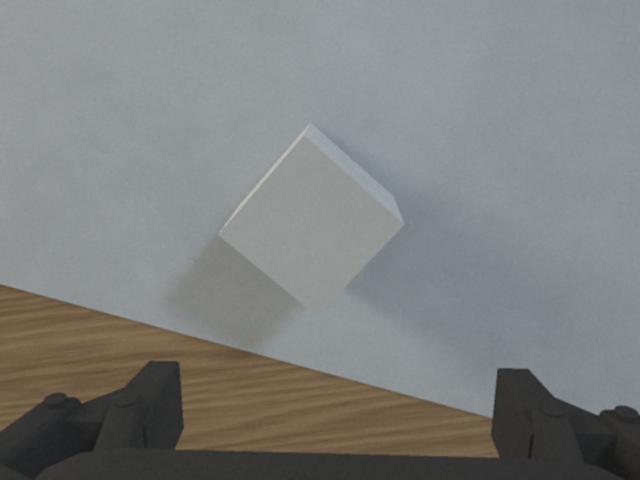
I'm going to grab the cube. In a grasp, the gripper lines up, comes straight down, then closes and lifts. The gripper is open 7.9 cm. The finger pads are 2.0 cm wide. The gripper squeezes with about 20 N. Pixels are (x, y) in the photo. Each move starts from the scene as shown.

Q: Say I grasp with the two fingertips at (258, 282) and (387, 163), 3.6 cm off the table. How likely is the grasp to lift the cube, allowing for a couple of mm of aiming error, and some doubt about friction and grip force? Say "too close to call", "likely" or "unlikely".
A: likely

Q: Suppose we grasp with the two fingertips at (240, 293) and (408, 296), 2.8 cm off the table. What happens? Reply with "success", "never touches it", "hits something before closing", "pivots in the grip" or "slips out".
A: slips out

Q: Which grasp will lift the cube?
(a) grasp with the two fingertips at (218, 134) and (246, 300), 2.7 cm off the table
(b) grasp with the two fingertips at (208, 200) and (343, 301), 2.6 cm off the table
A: (b)

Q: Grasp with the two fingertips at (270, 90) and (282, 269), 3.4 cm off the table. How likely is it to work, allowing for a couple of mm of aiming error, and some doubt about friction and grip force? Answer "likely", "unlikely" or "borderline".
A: unlikely

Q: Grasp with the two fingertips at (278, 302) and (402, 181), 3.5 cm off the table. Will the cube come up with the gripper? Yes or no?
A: Yes

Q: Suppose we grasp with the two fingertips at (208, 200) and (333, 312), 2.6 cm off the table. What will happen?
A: It's held firmly, and lifts cleanly.
